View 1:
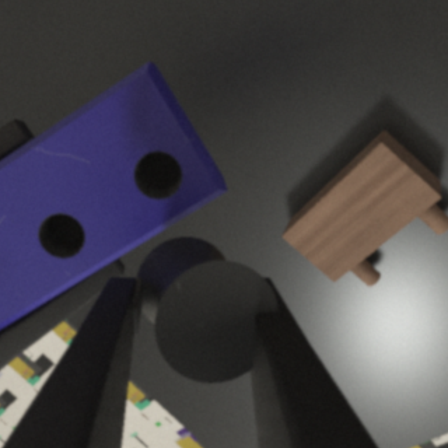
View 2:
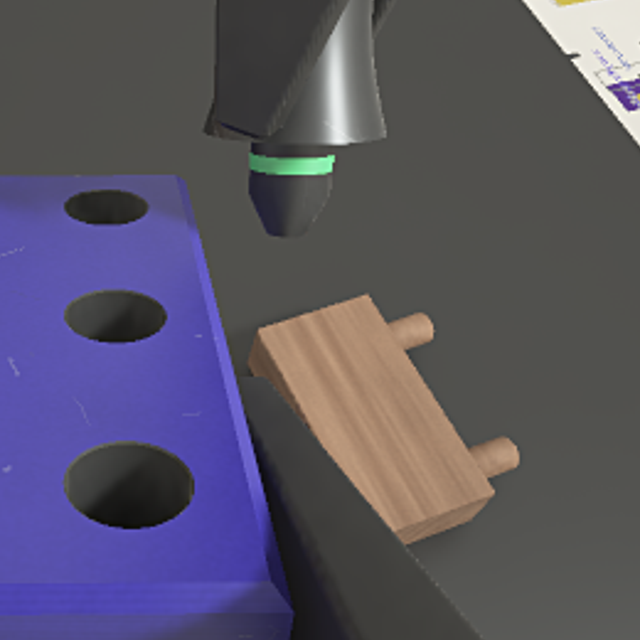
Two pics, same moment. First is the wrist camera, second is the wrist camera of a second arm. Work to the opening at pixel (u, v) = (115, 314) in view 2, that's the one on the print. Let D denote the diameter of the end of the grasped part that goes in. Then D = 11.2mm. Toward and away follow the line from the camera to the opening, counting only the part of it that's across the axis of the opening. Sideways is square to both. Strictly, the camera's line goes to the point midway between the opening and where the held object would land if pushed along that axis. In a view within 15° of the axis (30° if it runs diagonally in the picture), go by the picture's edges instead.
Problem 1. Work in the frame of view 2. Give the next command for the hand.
Tilt the grasped part's tail end 2.2° to the right and 13.9° nearer to the camera, pivoting on its tip. Shift the grasped part 21.5 mm to the left and 24.1 mm nearer to the camera. Then slide it straight in.
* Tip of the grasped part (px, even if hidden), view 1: (174,273)
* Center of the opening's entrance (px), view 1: (61,236)
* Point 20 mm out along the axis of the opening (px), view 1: (42,258)
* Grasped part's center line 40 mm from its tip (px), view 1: (208,312)
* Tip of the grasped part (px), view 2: (286,233)
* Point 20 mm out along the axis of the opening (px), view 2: (118,164)
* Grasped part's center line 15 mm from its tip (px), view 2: (293,125)
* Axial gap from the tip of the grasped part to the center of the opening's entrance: 0.8 mm
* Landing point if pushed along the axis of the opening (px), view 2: (285,238)
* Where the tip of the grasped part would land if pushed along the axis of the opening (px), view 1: (174,272)
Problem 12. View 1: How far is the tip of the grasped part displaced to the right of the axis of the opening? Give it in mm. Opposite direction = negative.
32.2
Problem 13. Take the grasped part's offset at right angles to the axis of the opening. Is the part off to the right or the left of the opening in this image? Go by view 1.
The right
